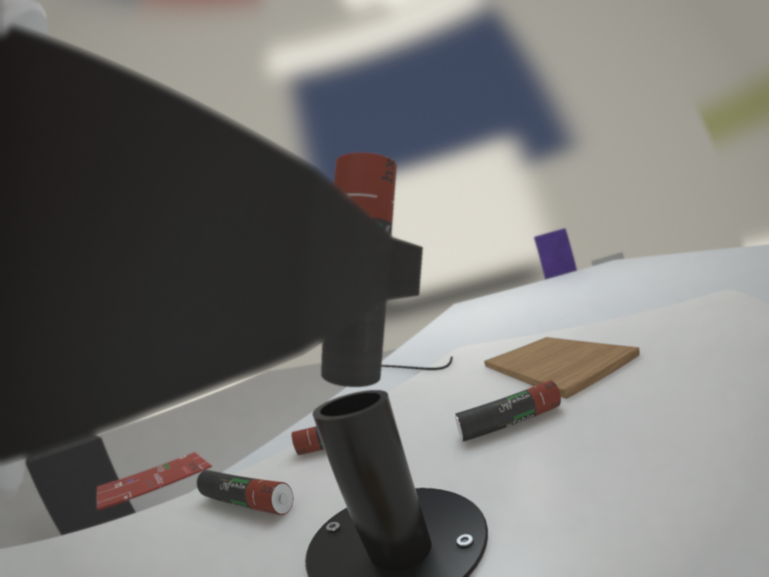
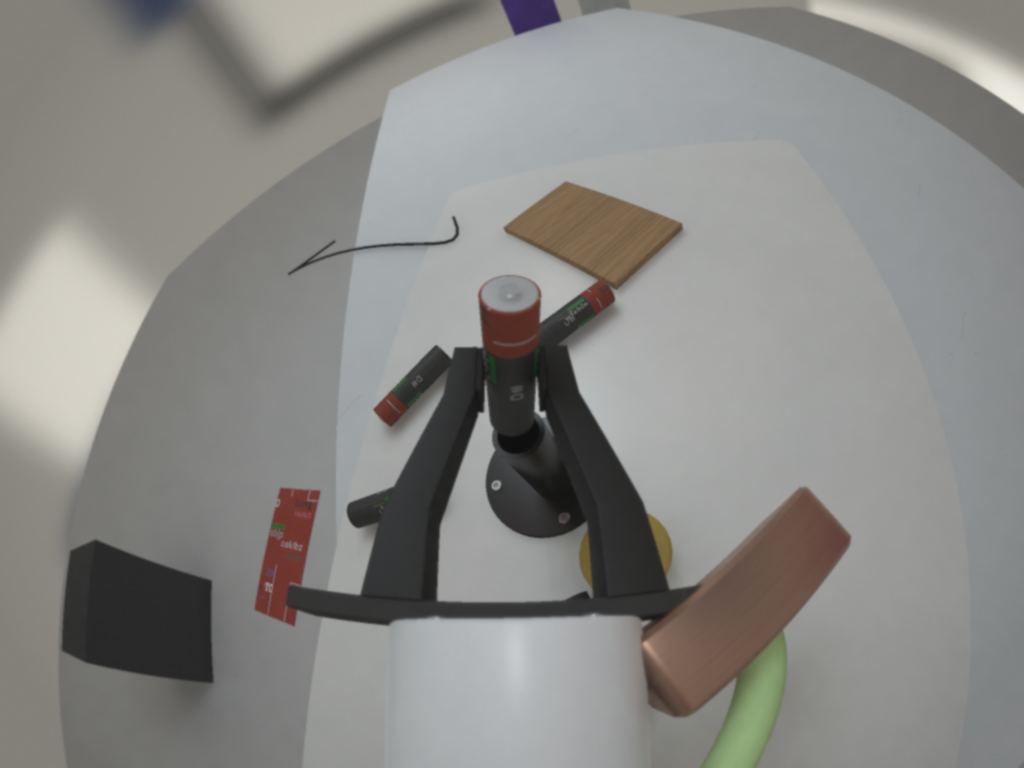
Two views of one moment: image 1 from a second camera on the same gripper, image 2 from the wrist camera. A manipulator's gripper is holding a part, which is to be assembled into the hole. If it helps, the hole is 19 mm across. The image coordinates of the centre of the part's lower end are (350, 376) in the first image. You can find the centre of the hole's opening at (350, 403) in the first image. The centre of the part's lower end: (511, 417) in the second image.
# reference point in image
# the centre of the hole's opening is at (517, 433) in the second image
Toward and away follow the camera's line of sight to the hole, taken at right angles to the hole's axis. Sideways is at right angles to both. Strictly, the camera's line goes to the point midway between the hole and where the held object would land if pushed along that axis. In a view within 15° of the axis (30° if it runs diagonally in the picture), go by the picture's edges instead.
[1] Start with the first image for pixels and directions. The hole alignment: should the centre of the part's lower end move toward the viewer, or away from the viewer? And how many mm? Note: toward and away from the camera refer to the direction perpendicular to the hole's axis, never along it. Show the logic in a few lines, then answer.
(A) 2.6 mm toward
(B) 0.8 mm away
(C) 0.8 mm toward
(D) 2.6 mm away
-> The first image: tip at (350, 376), hole at (350, 403)
The second image: tip at (511, 417), hole at (517, 433)
Let g be the gap along the axis, d the offset away from the first image's camera, and s the offset to the right in the first image
s ≈ 2.5 mm
In the first image it looks 7.9 mm out along the axis: 0.96 g + 0.29 d = 7.9
In the second image it looks 6.5 mm out along the axis: 0.53 g + 0.84 d + 0.14 s = 6.5
Solving: g = 7.4 mm, d = 2.6 mm
=> A
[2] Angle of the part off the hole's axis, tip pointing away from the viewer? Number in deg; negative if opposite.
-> 10
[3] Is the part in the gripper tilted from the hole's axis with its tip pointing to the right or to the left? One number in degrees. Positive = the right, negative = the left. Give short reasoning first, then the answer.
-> Tip at (350, 376)
50 mm back along its center line: (362, 210)
If it were straight, that would be at (311, 220)
The difference has a component of 49.4 px to the right
At about 3.29 px/mm, that's 49.4 / 3.29 = 15.0 mm
Its rear end leans asin(15.0 / 50) = 17° that way, so its tip points to the left
=> -17
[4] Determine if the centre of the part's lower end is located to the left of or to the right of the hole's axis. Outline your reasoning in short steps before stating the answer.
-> Tip at (350, 376), hole at (350, 403)
Gap along the axis ≈ 7.5 mm
Pushed straight in, it lands at (357, 399)
Its miss has a component of 8.2 px to the right
Scale that way ≈ 3.27 px/mm
Offset = 8.2 / 3.27 = 2.5 mm
=> right
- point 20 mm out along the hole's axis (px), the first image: (331, 340)
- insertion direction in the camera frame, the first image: [0.25, 0.97, -0.04]
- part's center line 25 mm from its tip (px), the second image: (511, 379)
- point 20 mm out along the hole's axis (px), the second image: (500, 411)
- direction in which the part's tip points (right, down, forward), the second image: [0.01, 0.62, 0.79]
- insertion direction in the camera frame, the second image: [0.34, 0.51, 0.79]
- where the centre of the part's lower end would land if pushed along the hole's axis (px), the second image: (517, 425)
